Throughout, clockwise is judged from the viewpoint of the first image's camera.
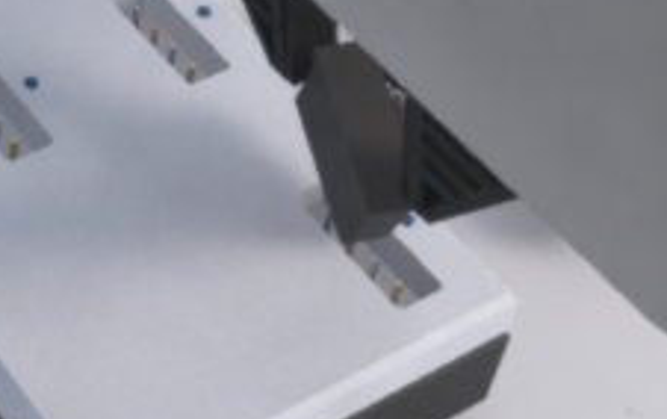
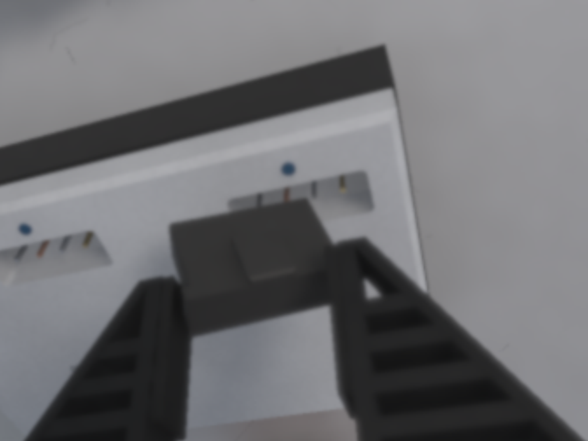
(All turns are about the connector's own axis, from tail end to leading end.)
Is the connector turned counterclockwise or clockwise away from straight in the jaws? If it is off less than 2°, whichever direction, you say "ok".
clockwise
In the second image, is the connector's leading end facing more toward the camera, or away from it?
away
